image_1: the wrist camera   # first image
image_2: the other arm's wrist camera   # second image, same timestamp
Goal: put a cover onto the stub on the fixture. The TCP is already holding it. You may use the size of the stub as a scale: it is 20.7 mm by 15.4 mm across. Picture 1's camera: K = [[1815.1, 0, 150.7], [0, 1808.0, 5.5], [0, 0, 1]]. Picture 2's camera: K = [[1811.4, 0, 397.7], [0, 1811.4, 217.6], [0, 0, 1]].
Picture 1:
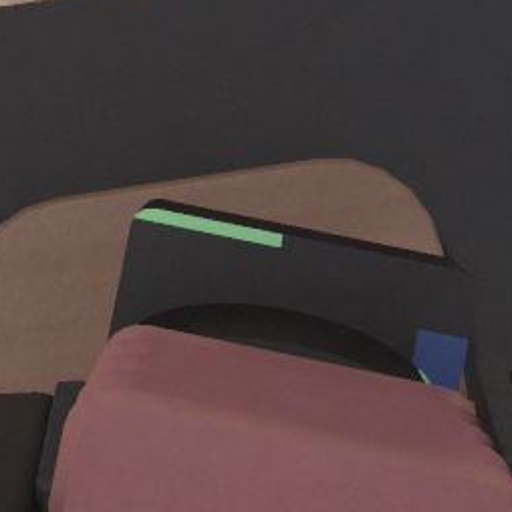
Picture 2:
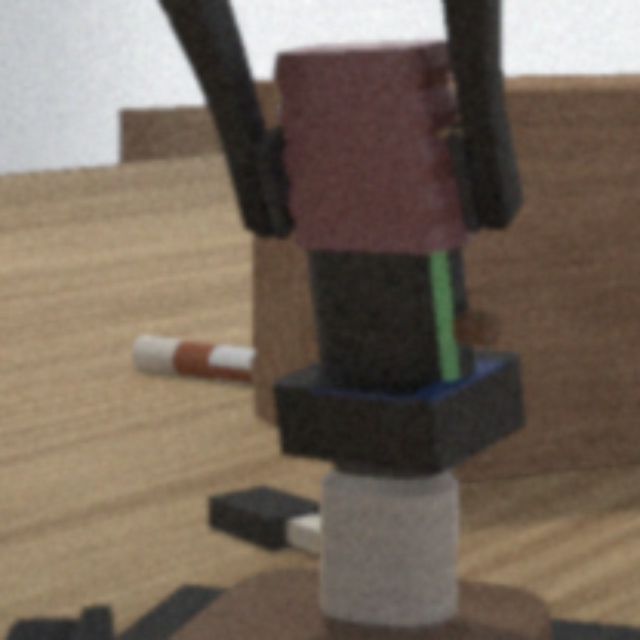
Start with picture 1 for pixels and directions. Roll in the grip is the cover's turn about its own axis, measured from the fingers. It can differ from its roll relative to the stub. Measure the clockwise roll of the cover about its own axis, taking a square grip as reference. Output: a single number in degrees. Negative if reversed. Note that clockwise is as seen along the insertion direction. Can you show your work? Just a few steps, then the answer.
Across its leading end, its midline runs from (116, 326) to (439, 394)
Square in the fingers, that would run from (113, 368) to (442, 351)
So it's rolled about 15° clockwise
Answer: 15
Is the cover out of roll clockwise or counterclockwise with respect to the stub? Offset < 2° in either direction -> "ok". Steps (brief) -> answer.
Across its leading end, its midline runs from (116, 326) to (439, 394)
Matched to the stub, that would run from (115, 383) to (440, 336)
So it's rolled about 20° clockwise
Answer: clockwise
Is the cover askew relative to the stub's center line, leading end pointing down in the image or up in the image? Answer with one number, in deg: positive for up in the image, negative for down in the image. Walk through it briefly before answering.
Leading end at (277, 360)
50 mm back along its center line: (285, 489)
If it were straight, that would be at (339, 401)
The difference has a component of 88.5 px down in the image
At about 16.1 px/mm, that's 88.5 / 16.1 = 5.5 mm
Its tail end leans asin(5.5 / 50) = 6° that way, so its leading end points up in the image
Answer: 6
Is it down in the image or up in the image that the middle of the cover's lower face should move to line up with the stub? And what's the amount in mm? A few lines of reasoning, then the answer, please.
Leading end at (277, 360), stub at (265, 396)
Gap along the axis ≈ 3.7 mm
Pushed straight on, it lands at (274, 357)
Its miss has a component of 38.4 px up in the image
Scale that way ≈ 10.96 px/mm
Offset = 38.4 / 10.96 = 3.5 mm
Answer: down, 3.5 mm
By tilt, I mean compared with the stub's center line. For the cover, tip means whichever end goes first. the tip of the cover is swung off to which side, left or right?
right
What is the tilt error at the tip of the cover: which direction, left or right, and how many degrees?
Right, 4°
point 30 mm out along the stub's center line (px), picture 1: (294, 424)
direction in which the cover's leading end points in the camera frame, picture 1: [0.06, 0.03, 1.00]
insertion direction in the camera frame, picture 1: [-0.01, 0.14, 0.99]
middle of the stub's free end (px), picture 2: (388, 468)
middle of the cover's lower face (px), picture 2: (403, 440)
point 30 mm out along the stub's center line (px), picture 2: (388, 268)
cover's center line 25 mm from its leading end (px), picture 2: (385, 278)
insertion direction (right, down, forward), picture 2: [0.00, 0.99, 0.11]
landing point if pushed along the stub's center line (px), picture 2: (403, 463)
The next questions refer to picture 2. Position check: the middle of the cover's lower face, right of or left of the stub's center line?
right
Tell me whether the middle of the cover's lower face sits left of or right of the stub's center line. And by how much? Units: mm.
right, 2.2 mm
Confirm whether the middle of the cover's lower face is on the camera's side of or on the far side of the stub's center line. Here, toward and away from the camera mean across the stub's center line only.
far side
